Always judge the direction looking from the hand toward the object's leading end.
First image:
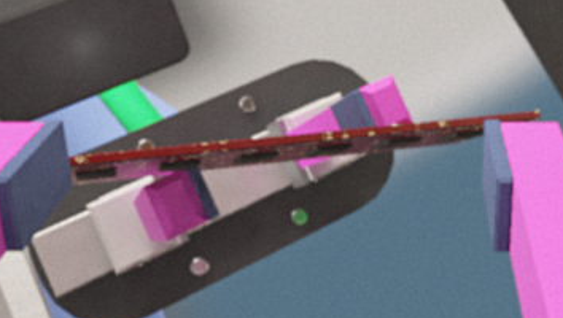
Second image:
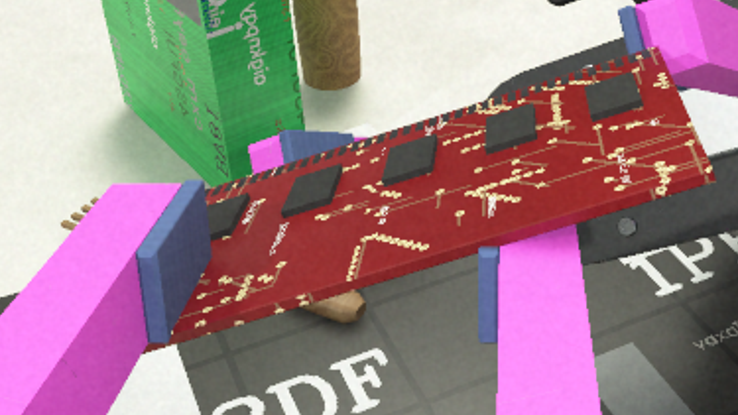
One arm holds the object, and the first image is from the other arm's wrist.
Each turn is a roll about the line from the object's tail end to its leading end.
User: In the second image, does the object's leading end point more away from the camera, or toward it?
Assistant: away
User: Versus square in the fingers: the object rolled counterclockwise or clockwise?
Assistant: counterclockwise
